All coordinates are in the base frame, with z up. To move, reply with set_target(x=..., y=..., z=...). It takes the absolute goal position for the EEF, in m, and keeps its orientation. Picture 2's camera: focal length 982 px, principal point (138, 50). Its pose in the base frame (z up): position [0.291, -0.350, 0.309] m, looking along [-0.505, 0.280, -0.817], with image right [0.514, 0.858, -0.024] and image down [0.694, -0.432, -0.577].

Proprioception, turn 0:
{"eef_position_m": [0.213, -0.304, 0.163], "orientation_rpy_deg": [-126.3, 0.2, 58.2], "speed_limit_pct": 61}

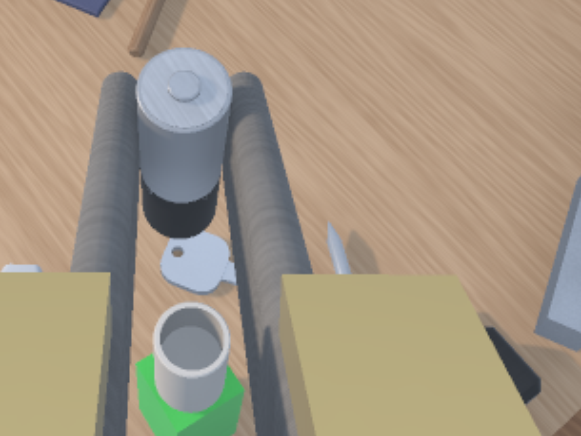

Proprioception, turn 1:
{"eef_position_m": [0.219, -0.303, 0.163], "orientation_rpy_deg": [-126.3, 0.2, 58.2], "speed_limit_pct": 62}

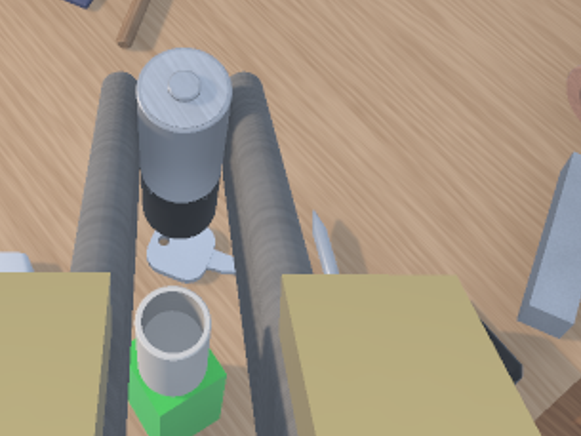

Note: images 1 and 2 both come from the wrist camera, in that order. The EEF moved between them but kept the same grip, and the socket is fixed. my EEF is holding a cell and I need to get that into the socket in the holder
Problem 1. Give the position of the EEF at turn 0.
[0.213, -0.304, 0.163]
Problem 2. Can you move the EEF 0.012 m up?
set_target(x=0.219, y=-0.303, z=0.175)
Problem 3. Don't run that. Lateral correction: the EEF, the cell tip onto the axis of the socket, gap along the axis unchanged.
set_target(x=0.219, y=-0.304, z=0.163)
